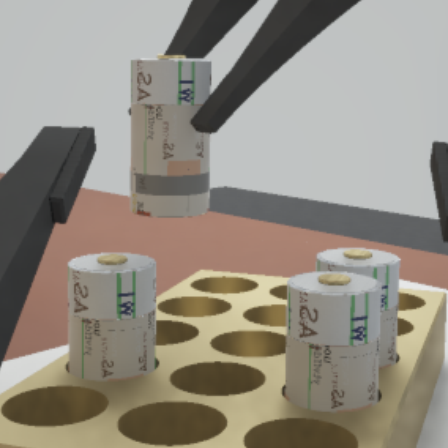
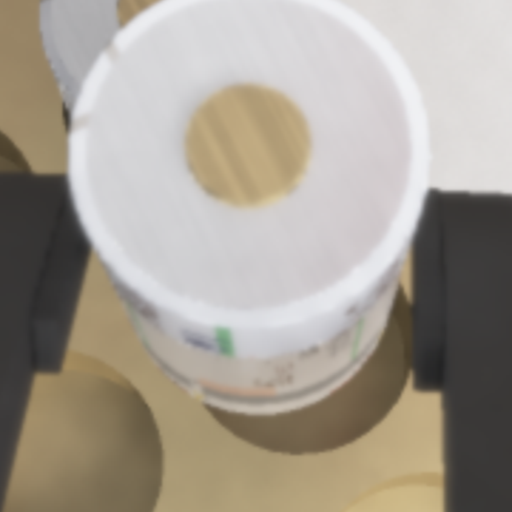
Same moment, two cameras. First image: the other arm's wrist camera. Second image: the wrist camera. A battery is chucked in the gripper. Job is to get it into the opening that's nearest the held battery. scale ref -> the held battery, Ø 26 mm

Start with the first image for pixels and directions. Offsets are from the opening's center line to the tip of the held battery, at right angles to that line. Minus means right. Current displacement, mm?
-3.9 mm
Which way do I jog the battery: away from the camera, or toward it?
away
